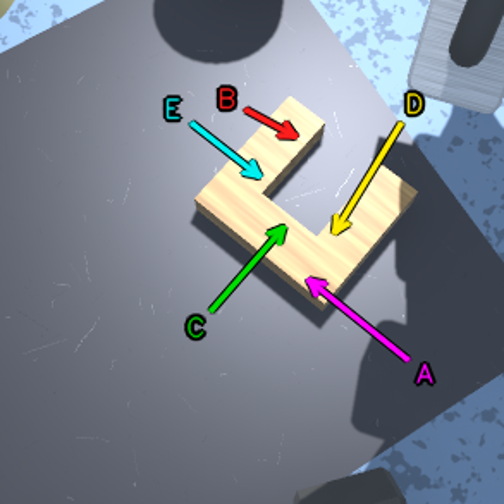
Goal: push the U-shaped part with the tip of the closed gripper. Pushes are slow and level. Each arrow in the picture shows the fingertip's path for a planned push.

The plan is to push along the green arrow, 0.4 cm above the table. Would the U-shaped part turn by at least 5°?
No.
